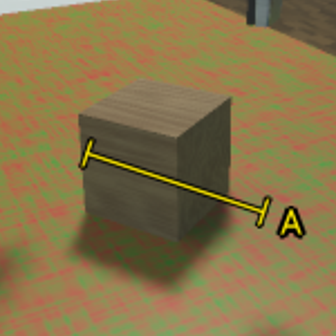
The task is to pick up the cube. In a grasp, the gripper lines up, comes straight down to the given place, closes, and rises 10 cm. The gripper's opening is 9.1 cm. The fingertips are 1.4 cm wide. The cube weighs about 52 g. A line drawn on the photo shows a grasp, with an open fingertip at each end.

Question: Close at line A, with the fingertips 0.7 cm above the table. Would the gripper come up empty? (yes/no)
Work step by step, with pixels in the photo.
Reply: Open fingertips: (87, 153) and (263, 212)
Way in: clear.
The fingers overlap it by 3.7 cm from their tips.
Width at the pads: 4.4 cm
Once gripped, the pads press on it head-on.
Weight: about 52 g
Center of mass: (158, 154), 0.7 cm horizontally from the middle of where it's gripped
The pads can hold that.
Answer: no
